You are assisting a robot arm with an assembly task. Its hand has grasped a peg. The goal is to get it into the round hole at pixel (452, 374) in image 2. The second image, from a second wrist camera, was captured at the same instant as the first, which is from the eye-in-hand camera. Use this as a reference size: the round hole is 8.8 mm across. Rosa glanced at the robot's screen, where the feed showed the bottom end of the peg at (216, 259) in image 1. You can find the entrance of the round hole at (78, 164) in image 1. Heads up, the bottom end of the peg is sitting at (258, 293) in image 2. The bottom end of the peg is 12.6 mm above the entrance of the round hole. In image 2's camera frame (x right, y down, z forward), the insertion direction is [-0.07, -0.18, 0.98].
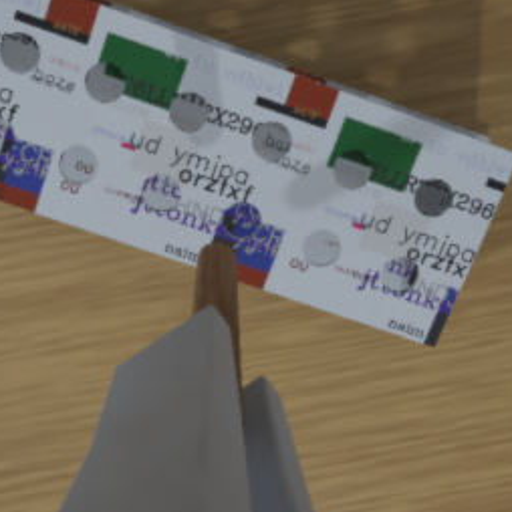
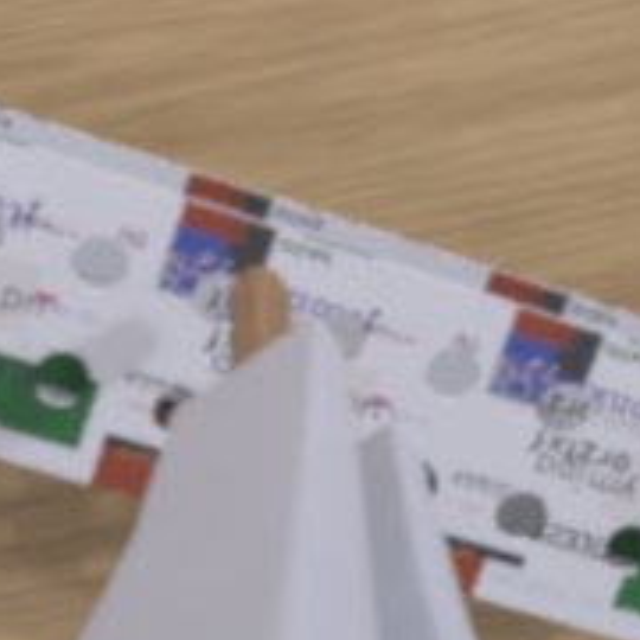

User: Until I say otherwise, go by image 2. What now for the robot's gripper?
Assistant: Move the peg 24.2 mm to the right and 25.7 mm away from the viewer. Then guide it straight in.
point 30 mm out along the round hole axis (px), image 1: (53, 197)
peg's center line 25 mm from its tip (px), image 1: (215, 303)
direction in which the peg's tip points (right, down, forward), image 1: [0.01, -0.23, 0.97]
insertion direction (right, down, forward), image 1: [0.00, -0.23, 0.97]
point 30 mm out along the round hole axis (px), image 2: (491, 455)
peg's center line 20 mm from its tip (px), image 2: (263, 338)
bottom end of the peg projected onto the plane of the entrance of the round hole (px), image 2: (256, 268)
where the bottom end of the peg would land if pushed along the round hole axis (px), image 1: (216, 242)

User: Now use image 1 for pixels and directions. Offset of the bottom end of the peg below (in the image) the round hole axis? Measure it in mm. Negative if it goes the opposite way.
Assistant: +17.8

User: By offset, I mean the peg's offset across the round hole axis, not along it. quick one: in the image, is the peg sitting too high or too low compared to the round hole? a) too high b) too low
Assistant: b
